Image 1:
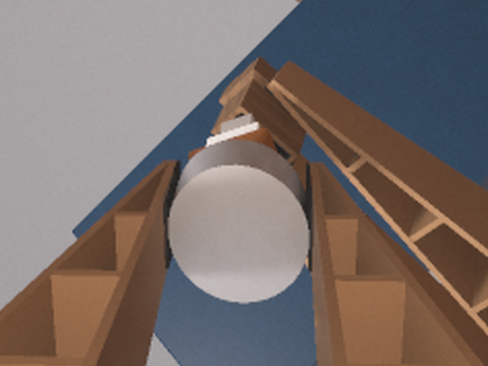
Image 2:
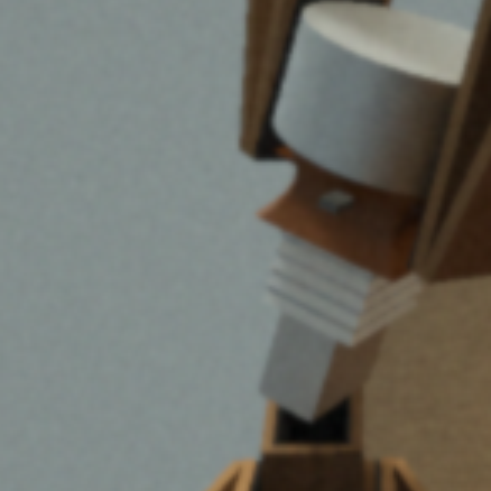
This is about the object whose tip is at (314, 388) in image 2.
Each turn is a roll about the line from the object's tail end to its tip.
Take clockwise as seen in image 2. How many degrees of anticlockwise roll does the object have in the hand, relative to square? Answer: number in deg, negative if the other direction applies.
+20
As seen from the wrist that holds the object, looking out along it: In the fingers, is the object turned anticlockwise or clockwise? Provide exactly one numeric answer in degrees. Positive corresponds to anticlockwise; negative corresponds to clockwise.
+20
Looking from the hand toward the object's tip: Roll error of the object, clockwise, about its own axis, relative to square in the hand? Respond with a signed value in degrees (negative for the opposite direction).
-20
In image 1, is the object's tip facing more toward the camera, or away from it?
Away
